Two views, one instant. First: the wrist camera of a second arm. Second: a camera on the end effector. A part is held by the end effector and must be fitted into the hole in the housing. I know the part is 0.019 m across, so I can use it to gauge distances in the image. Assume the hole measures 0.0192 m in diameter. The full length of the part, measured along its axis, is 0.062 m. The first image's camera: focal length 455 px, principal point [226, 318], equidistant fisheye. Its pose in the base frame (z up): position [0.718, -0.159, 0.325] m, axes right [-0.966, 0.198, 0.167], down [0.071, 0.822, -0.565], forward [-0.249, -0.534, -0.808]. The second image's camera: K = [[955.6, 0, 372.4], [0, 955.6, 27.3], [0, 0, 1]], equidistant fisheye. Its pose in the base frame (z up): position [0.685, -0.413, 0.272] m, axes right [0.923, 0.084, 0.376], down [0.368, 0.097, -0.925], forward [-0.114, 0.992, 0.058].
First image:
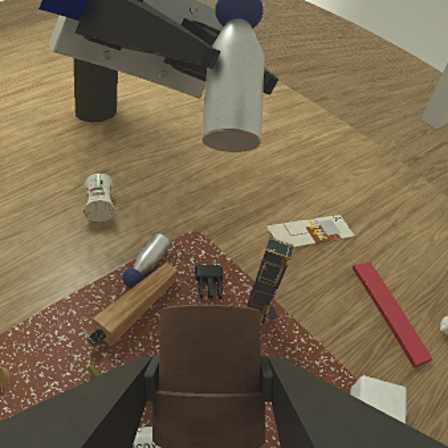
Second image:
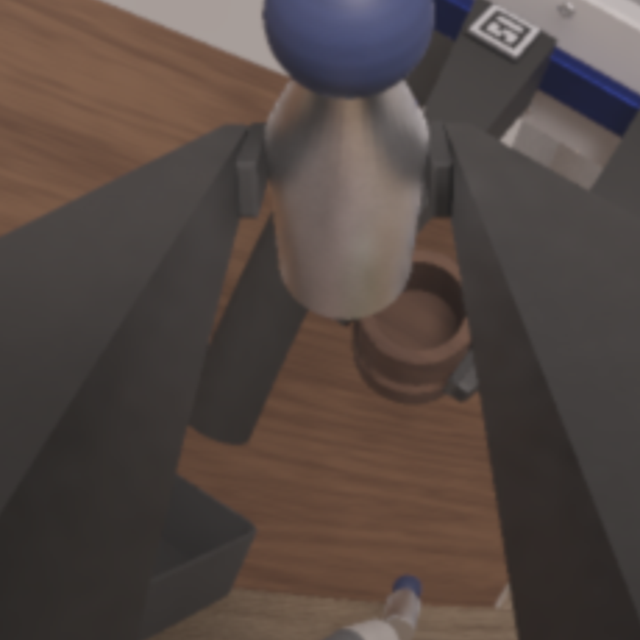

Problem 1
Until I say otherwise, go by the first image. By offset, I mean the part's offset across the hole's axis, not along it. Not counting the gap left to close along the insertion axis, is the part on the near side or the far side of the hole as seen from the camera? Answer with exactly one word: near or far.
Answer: far
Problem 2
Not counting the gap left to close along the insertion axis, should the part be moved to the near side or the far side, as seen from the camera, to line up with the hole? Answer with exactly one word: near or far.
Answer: near
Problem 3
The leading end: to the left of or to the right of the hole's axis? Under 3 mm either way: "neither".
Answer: right
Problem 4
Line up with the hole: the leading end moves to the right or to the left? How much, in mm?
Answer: left, 5 mm
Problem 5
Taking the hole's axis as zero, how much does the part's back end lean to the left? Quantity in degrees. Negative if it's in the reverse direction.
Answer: -2
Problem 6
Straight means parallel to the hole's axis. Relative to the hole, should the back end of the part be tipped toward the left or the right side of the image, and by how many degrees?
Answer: Toward the left side, 2 degrees
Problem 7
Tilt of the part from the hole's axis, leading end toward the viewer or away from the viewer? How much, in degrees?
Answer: away, 5°
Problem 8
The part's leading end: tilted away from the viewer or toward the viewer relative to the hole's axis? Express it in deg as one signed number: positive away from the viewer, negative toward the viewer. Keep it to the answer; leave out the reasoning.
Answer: 5
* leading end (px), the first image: [231, 142]
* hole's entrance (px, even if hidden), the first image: [210, 310]
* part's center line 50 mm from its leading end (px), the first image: [238, 18]
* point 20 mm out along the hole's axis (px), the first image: [211, 232]
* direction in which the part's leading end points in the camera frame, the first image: [-0.06, 1.00, 0.00]
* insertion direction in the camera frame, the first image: [-0.01, 1.00, -0.10]
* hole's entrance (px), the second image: [419, 305]
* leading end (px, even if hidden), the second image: [345, 260]
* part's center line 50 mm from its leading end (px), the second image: [347, 38]
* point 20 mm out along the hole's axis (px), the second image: [425, 271]
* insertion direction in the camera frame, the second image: [-0.01, 0.57, 0.82]
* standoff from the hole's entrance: 55 mm
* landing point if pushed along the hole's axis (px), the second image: [349, 359]
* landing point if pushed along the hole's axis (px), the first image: [229, 317]
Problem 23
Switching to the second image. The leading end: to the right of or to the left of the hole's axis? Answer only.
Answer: left
